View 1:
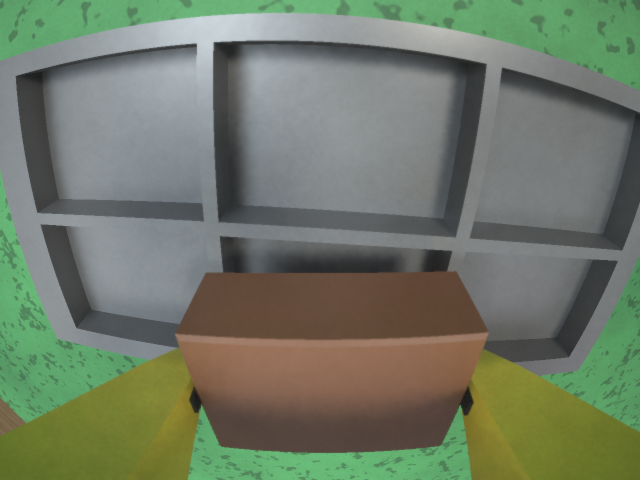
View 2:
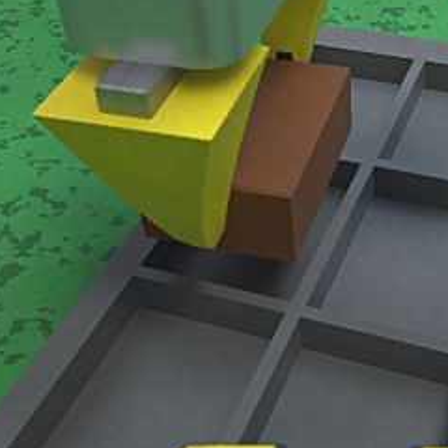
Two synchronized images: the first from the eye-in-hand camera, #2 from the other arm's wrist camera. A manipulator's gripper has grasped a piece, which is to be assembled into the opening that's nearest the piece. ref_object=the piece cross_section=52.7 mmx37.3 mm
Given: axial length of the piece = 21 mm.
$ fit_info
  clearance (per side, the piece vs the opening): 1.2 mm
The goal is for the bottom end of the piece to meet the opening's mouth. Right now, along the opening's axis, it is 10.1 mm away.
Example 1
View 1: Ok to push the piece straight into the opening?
No. Turn the piece 4 degrees clockwise, as seen from its back end. Then slide it straight in.

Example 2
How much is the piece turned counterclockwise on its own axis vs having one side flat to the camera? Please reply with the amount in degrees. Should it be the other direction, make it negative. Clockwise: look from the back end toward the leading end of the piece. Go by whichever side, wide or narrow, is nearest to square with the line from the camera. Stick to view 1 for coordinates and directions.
-1
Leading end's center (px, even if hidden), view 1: [331, 337]
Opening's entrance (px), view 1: [331, 311]
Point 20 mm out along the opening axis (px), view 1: [330, 370]
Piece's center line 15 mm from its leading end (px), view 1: [331, 387]
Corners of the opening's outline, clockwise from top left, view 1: [219, 236], [452, 250], [418, 365], [233, 355]
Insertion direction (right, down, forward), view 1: [0.03, -0.46, 0.89]
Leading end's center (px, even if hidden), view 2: [255, 181]
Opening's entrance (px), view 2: [257, 211]
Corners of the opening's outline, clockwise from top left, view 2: [231, 138], [361, 163], [291, 302], [139, 265]
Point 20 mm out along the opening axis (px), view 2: [251, 150]
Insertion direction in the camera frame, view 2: [0.03, 0.80, 0.60]
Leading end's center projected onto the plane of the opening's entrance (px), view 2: [258, 211]
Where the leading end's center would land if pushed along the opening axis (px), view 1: [331, 310]

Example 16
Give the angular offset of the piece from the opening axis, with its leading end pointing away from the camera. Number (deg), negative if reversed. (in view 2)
1
